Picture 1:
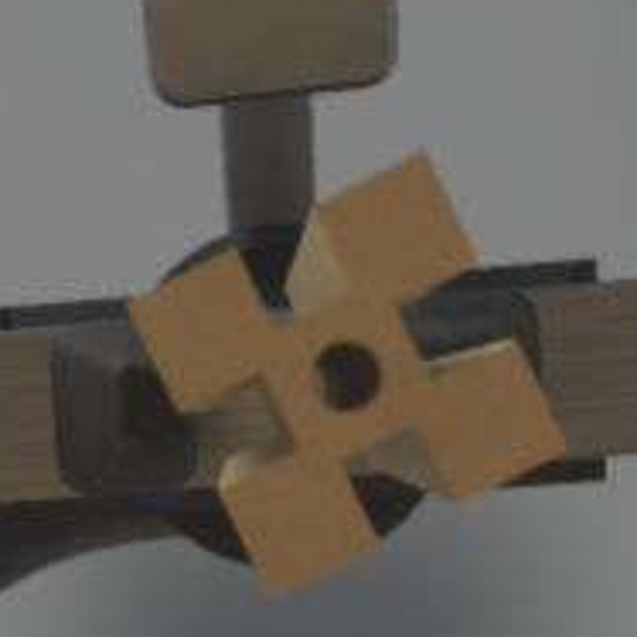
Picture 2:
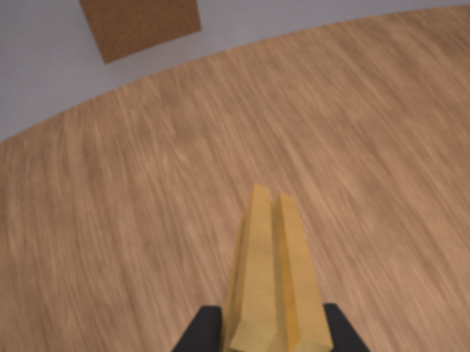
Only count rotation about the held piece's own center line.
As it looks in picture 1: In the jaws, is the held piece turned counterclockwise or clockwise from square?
counterclockwise
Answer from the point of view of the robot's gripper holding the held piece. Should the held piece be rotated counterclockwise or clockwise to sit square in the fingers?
counterclockwise
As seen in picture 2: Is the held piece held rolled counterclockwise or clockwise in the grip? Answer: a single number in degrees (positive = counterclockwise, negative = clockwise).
-22
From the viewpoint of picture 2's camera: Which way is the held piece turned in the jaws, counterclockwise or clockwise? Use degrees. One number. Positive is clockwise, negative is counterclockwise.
22
